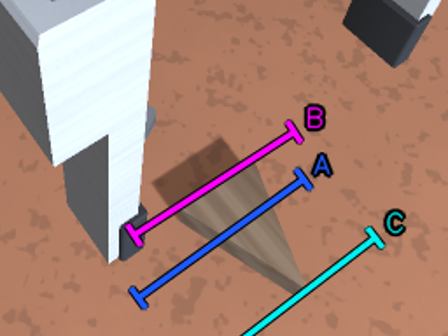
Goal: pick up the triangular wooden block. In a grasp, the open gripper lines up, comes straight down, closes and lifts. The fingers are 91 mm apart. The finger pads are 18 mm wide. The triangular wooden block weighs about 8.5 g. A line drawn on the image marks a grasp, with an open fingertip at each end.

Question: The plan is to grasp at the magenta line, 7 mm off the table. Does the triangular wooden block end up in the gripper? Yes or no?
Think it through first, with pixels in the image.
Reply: Open fingertips: [134, 235] and [294, 132]
Way in: clear.
The fingers overlap it by 6 mm from their tips.
Width at the pads: 40 mm
Once gripped, the pads press on it head-on.
Weight: about 8.5 g
Center of mass: [243, 222], 16 mm horizontally from the middle of where it's gripped
The pads can hold that.
Answer: Yes
